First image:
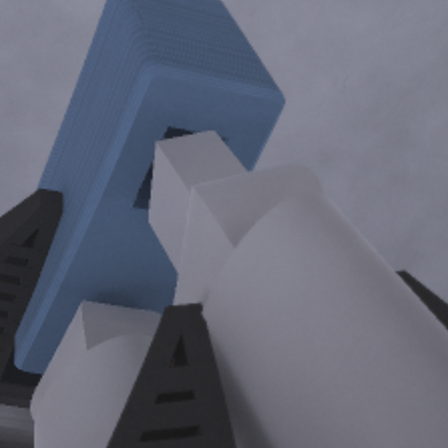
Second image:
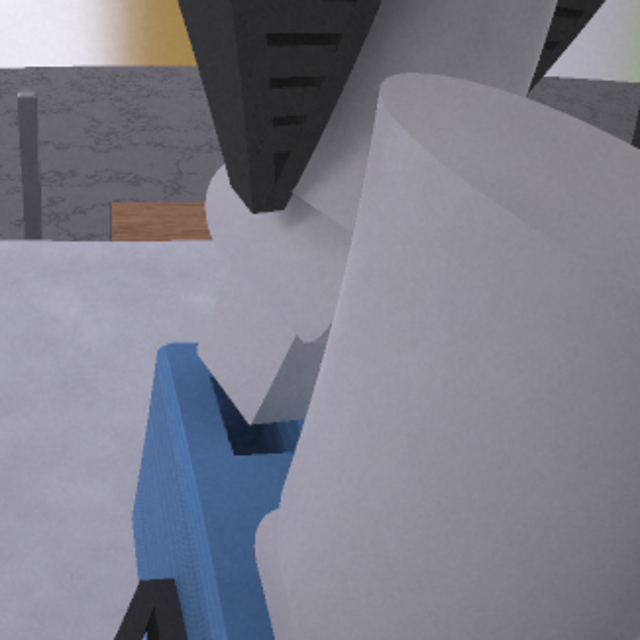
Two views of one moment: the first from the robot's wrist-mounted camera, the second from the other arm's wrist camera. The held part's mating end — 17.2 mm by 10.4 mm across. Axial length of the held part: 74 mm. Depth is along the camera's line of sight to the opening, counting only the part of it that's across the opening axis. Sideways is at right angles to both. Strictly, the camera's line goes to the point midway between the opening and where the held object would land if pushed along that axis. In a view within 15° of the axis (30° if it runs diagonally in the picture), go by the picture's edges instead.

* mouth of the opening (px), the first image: [179, 175]
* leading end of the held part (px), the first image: [179, 174]
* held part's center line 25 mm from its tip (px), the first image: [244, 272]
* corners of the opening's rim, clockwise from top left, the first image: [169, 127], [226, 139], [188, 218], [132, 208]
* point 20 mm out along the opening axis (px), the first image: [202, 248]
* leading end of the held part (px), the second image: [248, 386]
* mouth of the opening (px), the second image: [257, 410]
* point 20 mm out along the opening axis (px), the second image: [283, 298]
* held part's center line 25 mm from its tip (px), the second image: [315, 239]
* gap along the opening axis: 3.2 mm
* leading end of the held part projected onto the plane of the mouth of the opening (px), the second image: [244, 402]
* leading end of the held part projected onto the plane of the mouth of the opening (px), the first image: [175, 164]

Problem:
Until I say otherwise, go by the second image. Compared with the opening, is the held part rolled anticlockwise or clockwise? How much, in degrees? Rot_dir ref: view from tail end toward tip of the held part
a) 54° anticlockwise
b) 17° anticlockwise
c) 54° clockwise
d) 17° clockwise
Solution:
b

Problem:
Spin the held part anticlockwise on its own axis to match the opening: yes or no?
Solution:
no

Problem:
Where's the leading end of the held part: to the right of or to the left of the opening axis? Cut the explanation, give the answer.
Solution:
left

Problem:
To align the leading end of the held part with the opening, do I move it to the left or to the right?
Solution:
right

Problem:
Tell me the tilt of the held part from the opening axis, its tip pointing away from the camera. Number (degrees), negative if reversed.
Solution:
-6

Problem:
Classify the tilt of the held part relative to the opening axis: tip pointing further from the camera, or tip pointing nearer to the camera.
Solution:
nearer

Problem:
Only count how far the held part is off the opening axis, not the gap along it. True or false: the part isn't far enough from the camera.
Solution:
False

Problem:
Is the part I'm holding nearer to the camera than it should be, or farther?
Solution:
It's farther than it should be.

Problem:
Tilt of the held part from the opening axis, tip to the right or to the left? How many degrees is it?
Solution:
left, 12°

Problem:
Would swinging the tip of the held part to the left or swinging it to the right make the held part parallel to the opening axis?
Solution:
right
